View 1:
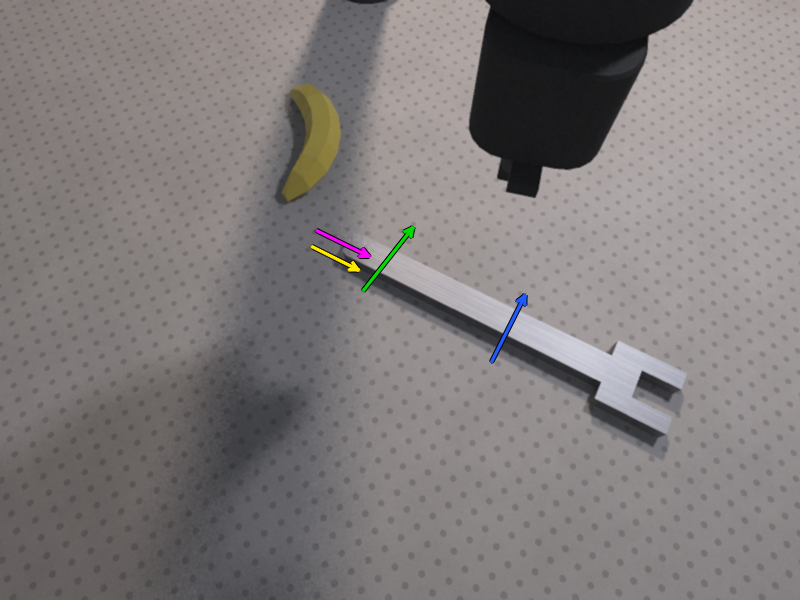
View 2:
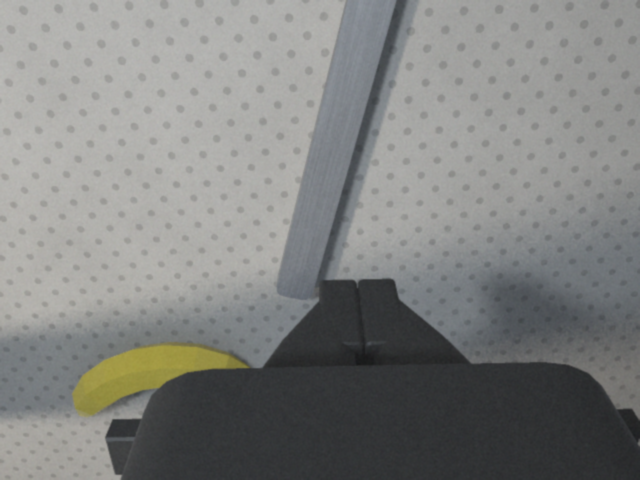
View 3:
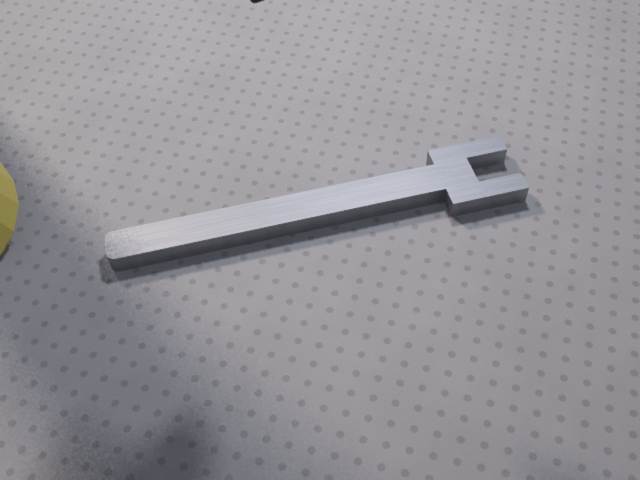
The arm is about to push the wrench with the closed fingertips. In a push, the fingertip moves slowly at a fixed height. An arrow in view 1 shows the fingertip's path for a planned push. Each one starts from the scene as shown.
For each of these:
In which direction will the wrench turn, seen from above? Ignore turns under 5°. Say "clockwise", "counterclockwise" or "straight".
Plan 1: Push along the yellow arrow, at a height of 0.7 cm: straight
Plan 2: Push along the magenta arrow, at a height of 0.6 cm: straight
